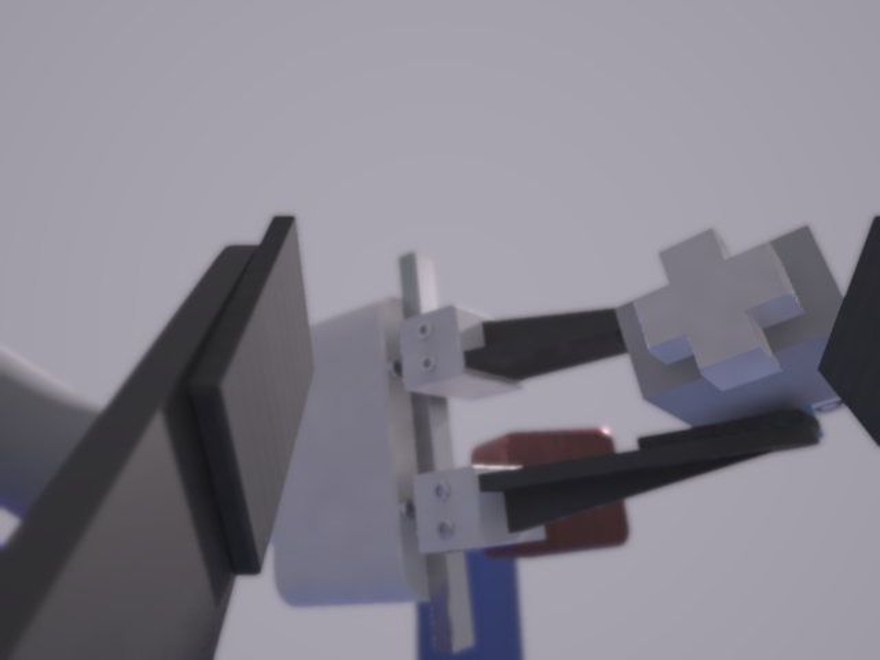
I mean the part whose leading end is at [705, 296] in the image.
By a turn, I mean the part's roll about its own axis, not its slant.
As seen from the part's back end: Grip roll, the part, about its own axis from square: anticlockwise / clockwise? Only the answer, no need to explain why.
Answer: clockwise

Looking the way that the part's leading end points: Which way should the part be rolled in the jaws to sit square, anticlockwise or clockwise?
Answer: anticlockwise

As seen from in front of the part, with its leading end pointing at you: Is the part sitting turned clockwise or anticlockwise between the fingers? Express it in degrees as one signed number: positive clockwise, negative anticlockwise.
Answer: -8.3
